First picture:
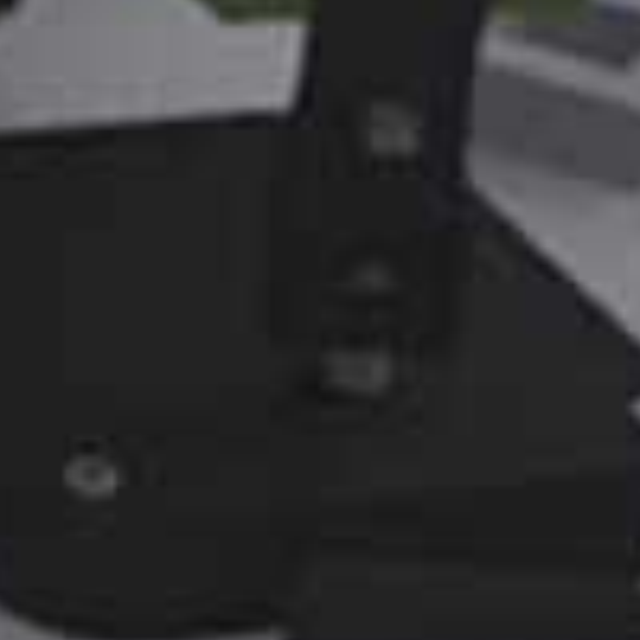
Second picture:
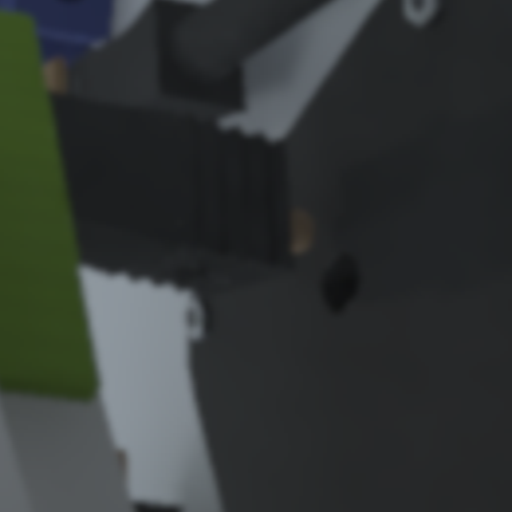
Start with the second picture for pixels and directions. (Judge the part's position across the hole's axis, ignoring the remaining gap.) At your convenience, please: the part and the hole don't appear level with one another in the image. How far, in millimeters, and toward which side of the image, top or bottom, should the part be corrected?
Toward the bottom, 3.5 mm
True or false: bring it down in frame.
True
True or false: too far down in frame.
False
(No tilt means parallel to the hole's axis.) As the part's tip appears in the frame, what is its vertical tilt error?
Tip tilted down
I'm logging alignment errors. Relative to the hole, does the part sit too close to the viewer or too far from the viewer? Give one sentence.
It sits too far from the viewer.
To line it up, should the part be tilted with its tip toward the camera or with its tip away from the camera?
Tilt it 4° with its tip toward the camera.
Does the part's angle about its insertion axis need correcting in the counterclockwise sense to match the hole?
Yes.
